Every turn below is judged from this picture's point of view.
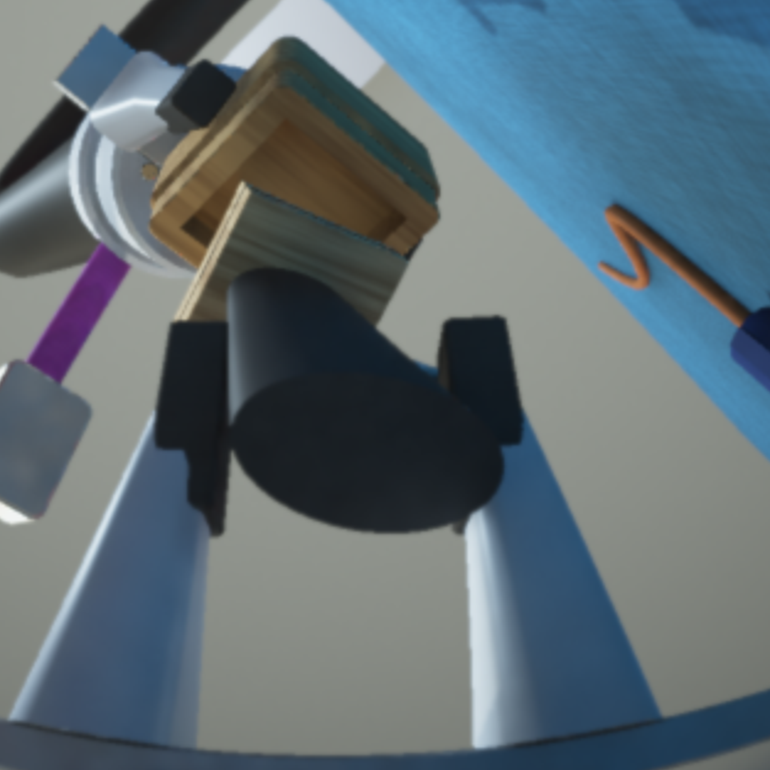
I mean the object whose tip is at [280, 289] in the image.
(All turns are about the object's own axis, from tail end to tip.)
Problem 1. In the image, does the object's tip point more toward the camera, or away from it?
Away
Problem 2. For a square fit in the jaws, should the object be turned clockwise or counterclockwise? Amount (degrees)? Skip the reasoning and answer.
Counterclockwise, 28.0°
